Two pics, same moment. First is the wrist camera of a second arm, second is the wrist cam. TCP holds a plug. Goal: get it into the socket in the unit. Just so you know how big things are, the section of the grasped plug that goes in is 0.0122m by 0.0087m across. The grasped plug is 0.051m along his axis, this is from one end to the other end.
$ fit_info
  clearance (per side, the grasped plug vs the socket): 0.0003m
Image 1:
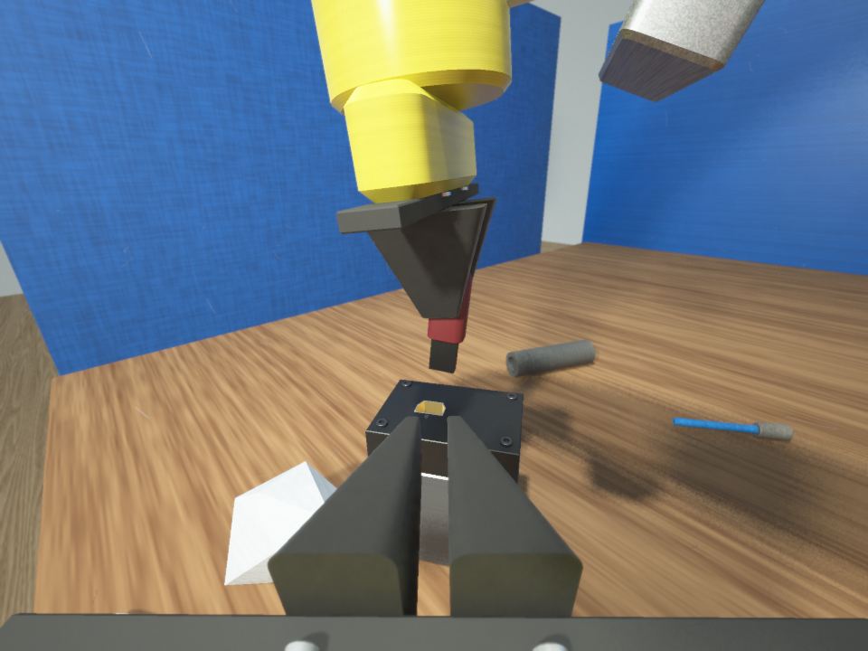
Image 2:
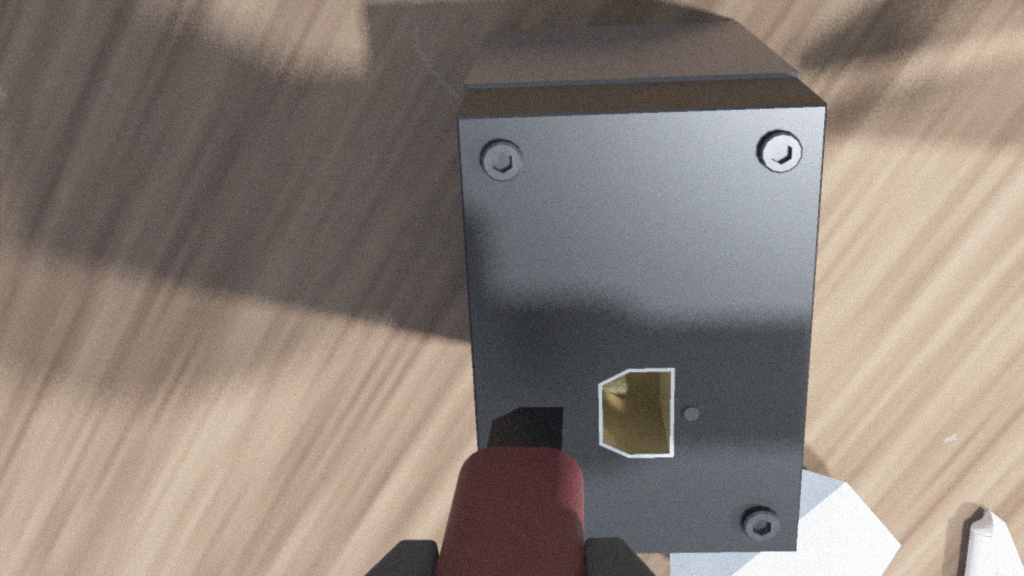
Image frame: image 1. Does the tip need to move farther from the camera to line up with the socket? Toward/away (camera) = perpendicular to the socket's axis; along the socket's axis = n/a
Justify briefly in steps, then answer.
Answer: Image 1: tip at (443, 367), socket at (430, 407)
Image 2: tip at (528, 452), socket at (636, 413)
Let g be the gap along the axis, d the offset away from image 1's camera, and s the offset to the right in image 1
s ≈ 6.1 mm
In image 1 it looks 18.9 mm out along the axis: 0.83 g + 0.56 d - 0.01 s = 18.9
In image 2 it looks -13.8 mm across the axis (right is positive): -0.99 d - 0.12 s = -13.8
Solving: g = 13.9 mm, d = 13.2 mm
Answer: no
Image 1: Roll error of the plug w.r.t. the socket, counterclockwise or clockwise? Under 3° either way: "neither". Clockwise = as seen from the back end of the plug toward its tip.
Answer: neither
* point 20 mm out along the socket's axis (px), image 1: (430, 369)
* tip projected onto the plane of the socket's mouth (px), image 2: (531, 398)
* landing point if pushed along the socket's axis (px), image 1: (443, 392)
